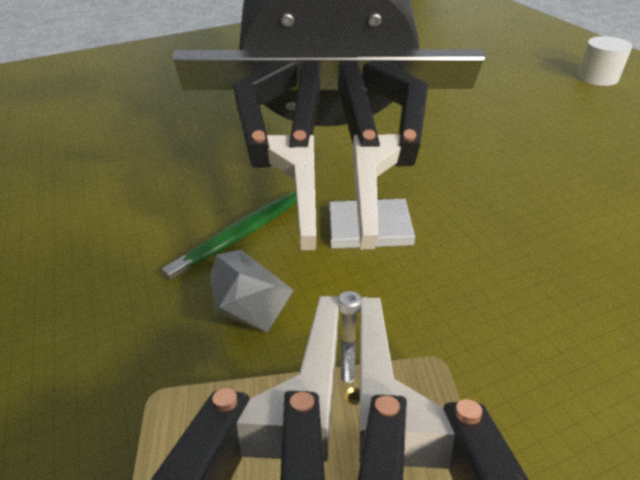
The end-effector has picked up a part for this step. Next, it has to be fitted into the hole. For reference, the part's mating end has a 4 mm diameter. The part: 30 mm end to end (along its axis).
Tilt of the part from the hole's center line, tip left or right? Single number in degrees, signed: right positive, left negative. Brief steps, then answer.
Tip at [347, 377]
30 mm back along its center line: [349, 298]
If it were straight, that would be at [348, 313]
The difference has a component of 1.3 px right
At about 3.9 px/mm, that's 1.3 / 3.9 = 0.3 mm
Its tail end leans asin(0.3 / 30) = 1° that way, so its tip points left
=> -1
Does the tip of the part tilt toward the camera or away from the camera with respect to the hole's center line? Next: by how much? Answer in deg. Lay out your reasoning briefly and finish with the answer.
Tip at [347, 377]
30 mm back along its center line: [349, 298]
If it were straight, that would be at [348, 313]
The difference has a component of 16.1 px away from the camera
At about 3.02 px/mm, that's 16.1 / 3.02 = 5.3 mm
Its tail end leans asin(5.3 / 30) = 10° that way, so its tip points toward the camera
=> toward, 10°
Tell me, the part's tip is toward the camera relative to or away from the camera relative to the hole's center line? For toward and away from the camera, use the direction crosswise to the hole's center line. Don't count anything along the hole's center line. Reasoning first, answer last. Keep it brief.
Tip at [347, 377], hole at [354, 396]
Gap along the axis ≈ 16.6 mm
Pushed straight in, it lands at [347, 406]
Its miss has a component of 10.3 px toward the camera
Scale that way ≈ 2.87 px/mm
Offset = 10.3 / 2.87 = 3.6 mm
=> toward
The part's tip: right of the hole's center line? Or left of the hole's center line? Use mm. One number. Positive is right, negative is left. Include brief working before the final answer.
Tip at [347, 377], hole at [354, 396]
Gap along the axis ≈ 16.6 mm
Pushed straight in, it lands at [347, 406]
Its miss has a component of 6.9 px left
Scale that way ≈ 3.12 px/mm
Offset = 6.9 / 3.12 = 2.2 mm
=> -2.2
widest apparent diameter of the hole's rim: 14 px
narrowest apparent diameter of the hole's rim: 13 px
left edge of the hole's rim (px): [347, 396]
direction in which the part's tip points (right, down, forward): [0.01, 0.85, 0.53]
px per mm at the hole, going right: 3.1
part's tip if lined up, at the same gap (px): [355, 367]
